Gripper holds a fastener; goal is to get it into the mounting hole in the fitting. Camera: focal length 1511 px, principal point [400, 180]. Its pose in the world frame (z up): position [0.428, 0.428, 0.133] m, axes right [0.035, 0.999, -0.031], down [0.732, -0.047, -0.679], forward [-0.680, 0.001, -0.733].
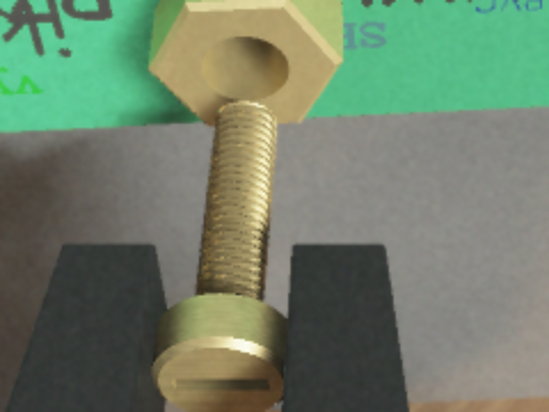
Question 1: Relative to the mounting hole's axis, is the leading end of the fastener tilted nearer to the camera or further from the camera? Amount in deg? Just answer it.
1° nearer

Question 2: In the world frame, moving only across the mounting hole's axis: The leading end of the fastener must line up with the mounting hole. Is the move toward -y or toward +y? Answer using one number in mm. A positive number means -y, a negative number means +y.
-0.2

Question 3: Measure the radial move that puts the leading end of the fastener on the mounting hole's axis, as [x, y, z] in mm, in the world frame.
[0.0, 0.2, 3.1]

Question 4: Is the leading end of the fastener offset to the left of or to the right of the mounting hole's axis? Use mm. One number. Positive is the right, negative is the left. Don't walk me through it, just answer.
0.2

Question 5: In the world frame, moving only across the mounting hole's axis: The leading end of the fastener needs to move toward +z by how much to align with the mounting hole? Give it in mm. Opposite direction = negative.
3.1

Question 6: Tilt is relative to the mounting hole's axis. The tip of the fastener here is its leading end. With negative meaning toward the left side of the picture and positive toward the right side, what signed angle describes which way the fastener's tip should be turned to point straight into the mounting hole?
-2°

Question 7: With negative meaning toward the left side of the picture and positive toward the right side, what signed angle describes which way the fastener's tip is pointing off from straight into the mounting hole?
+2°

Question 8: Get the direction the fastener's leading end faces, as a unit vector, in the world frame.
[-1.00, 0.04, 0.01]

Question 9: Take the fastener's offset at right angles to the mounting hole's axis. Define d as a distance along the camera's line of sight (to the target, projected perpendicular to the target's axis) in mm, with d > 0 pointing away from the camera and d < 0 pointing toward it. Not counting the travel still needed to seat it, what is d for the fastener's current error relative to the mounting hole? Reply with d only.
3.1

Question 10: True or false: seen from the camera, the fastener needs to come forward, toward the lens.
True

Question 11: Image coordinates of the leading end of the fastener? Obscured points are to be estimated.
[246, 121]

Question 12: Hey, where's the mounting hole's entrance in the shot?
[245, 69]

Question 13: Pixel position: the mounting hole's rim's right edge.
[289, 71]

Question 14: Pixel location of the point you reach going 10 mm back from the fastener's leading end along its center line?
[234, 243]

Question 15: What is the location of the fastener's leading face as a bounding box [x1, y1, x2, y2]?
[214, 99, 278, 143]

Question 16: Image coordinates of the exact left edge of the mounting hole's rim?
[201, 66]

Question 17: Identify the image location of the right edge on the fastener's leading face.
[278, 123]

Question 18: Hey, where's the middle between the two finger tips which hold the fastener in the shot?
[230, 295]

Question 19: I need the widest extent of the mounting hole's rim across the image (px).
88

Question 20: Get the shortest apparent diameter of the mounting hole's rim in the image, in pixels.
64

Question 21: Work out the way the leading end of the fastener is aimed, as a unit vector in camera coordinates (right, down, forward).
[0.00, -0.74, 0.67]

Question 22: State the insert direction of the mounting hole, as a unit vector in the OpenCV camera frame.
[-0.04, -0.73, 0.68]

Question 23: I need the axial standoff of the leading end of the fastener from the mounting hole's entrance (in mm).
1.4

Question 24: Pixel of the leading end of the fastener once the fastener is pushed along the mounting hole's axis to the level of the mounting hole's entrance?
[247, 105]

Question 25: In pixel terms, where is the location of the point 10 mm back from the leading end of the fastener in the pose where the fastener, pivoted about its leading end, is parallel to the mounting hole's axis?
[240, 242]

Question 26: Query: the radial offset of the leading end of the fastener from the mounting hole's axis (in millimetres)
3.1
